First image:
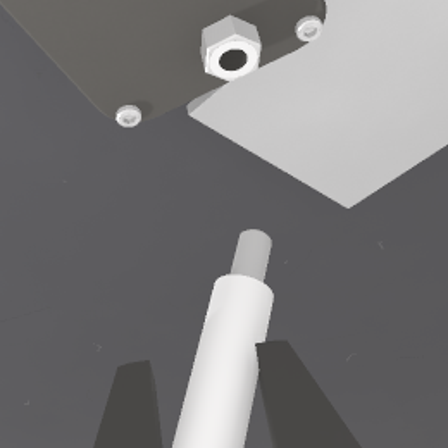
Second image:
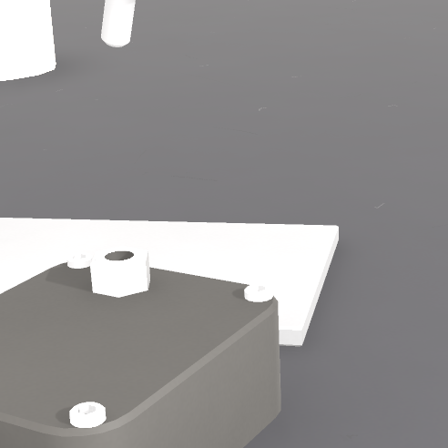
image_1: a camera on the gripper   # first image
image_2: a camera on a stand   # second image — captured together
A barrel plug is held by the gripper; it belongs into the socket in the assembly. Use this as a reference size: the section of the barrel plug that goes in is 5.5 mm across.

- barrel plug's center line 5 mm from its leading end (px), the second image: [118, 18]
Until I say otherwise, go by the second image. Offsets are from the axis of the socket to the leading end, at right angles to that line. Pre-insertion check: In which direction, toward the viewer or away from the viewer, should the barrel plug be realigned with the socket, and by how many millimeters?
Away from the viewer, 2.7 mm
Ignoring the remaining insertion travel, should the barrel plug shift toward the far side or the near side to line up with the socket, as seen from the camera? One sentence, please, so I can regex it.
It should shift toward the far side.
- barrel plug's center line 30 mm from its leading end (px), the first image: [217, 403]
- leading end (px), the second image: [115, 42]
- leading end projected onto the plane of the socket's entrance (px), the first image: [216, 66]
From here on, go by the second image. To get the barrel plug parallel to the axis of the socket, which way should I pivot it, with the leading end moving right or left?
right
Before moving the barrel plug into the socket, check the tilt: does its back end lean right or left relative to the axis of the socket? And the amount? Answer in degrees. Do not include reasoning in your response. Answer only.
right, 11 degrees
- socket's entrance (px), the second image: [119, 255]
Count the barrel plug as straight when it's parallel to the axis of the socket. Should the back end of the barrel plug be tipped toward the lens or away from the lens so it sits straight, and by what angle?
Away from the lens, 19°
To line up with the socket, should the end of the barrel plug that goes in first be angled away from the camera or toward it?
toward
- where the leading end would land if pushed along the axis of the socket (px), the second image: [133, 259]
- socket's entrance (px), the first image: [233, 60]
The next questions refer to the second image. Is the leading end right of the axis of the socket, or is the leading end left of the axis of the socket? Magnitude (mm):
right, 2.7 mm
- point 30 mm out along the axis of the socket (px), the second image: [106, 112]
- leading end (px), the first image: [256, 235]
